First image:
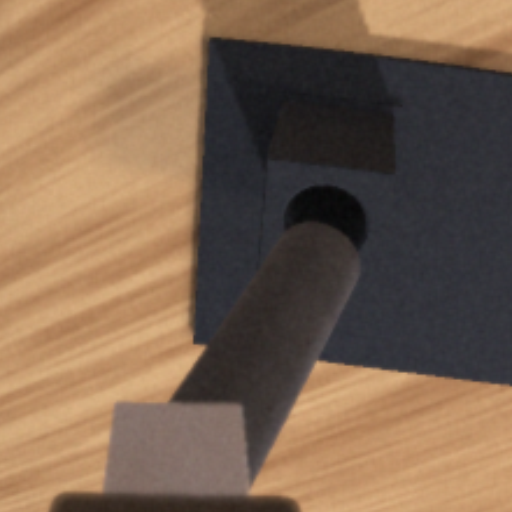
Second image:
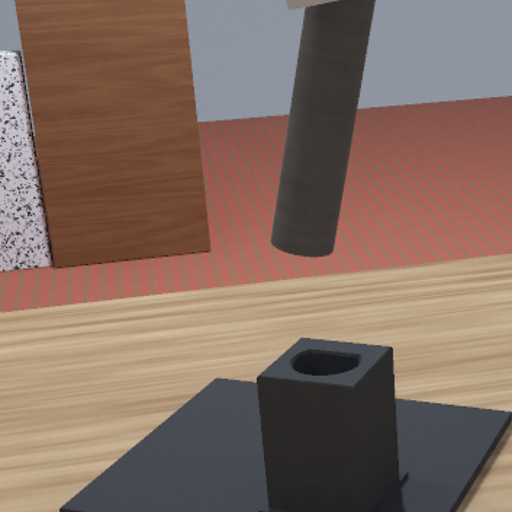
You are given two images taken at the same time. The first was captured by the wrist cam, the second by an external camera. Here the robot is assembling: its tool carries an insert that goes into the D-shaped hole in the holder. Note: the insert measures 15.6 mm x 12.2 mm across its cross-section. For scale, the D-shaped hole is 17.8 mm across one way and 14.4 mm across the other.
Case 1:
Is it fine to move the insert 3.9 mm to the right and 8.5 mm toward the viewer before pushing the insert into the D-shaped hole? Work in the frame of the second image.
Not yet. That move goes the wrong way. Tilt the insert's rear end 13 degrees to the left and 2 degrees away from the viewer, pivoting on its tip. Shift the insert 3.9 mm to the right and 8.5 mm away from the viewer. Then guide it straight in.
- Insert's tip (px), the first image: [317, 261]
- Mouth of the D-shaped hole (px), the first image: [324, 224]
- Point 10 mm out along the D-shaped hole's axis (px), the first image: [321, 245]
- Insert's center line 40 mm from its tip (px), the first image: [238, 395]
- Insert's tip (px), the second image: [302, 245]
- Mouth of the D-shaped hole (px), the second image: [326, 360]
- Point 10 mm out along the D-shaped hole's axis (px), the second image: [323, 325]
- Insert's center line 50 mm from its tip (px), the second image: [333, 45]
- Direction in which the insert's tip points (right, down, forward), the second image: [-0.19, 0.92, 0.35]
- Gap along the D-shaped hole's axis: 35.1 mm
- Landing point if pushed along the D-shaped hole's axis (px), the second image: [312, 374]
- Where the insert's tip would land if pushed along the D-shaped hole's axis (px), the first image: [328, 184]
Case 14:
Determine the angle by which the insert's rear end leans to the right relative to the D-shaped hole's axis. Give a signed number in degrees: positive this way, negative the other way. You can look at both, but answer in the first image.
-12
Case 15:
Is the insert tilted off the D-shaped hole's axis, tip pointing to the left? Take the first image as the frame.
No
